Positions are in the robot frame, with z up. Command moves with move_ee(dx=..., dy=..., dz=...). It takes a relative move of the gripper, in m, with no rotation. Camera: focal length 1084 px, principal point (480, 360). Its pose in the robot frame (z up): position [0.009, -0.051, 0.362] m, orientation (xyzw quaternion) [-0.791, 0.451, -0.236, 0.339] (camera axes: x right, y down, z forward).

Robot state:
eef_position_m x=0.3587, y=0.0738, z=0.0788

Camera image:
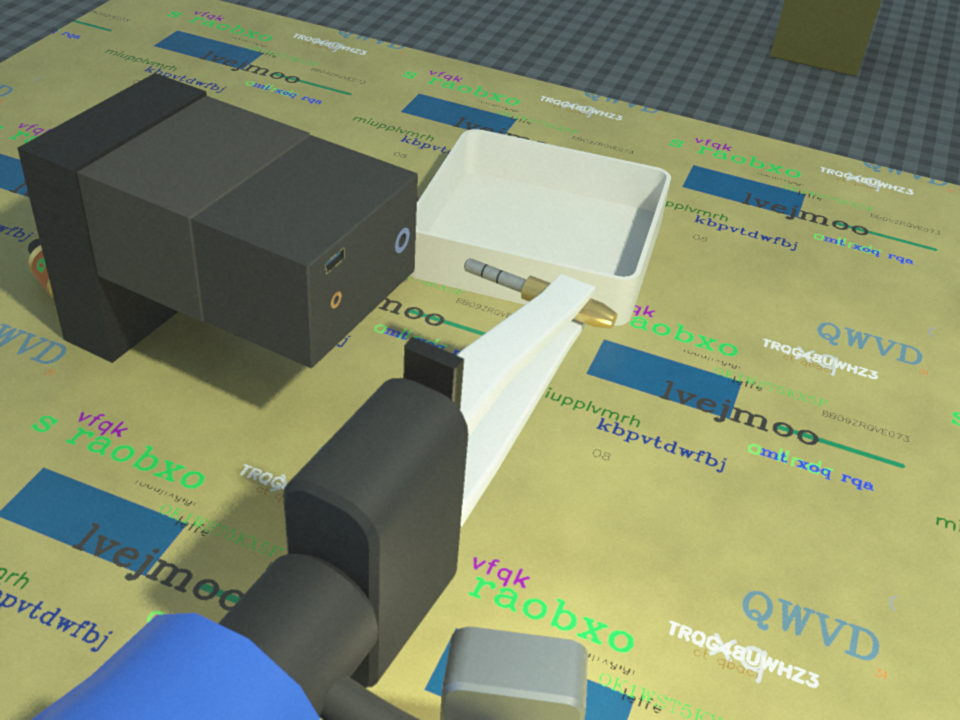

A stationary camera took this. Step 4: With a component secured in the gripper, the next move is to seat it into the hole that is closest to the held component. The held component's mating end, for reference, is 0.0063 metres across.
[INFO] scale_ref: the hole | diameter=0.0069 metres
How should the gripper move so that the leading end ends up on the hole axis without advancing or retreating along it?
move_ee(dx=-0.0007, dy=0.0000, dz=0.0000)
